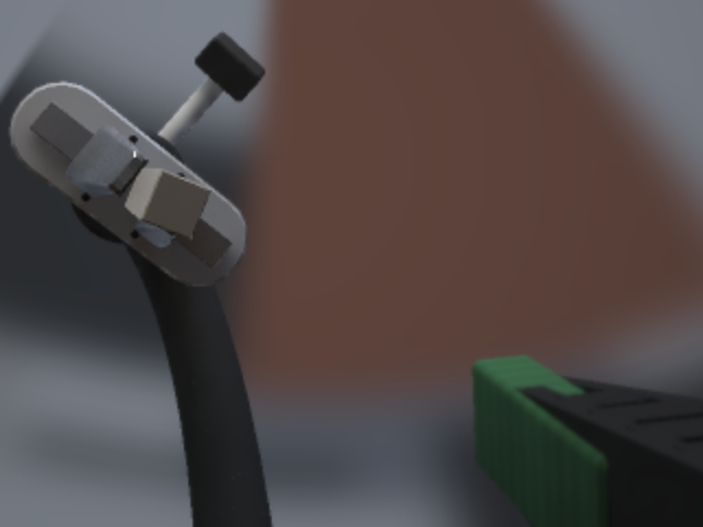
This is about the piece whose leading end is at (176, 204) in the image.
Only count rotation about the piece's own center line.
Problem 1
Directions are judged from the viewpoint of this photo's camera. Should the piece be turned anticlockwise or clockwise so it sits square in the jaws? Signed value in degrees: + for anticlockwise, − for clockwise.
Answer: -15.8
